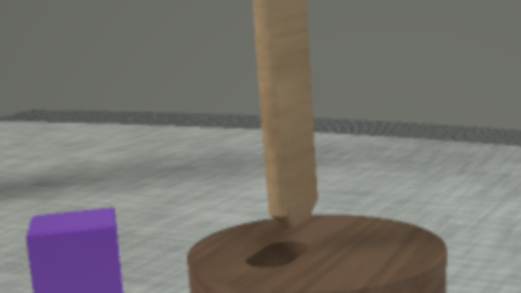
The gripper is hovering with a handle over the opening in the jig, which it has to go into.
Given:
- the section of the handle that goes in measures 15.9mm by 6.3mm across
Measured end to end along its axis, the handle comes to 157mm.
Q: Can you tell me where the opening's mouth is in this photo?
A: (278, 253)
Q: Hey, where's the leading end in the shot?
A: (294, 222)
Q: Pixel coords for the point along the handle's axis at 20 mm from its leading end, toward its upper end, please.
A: (288, 139)
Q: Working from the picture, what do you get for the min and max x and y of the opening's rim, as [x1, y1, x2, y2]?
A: [245, 241, 309, 267]
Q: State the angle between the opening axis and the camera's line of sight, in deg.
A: 73
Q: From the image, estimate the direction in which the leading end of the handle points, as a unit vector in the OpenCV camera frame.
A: [0.03, 0.92, 0.38]
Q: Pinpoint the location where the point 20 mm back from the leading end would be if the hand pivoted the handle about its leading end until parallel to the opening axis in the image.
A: (292, 137)
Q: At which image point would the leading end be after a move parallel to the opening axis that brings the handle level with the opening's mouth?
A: (295, 244)
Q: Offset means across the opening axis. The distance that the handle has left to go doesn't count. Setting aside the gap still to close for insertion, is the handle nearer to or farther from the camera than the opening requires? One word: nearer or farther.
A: farther
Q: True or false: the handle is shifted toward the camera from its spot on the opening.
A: False
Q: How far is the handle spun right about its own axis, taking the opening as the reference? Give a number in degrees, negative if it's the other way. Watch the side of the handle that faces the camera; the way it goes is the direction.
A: -9
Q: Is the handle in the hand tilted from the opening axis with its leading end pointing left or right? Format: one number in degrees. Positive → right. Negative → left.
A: 2
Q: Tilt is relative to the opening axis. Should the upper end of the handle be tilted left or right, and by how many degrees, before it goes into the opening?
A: Right, 2 degrees
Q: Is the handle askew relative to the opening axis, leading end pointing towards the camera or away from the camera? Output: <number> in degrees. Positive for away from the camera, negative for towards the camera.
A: 3
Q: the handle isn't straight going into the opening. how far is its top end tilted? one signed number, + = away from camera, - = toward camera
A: -3°
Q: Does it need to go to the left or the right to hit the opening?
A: left
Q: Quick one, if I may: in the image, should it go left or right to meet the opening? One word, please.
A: left
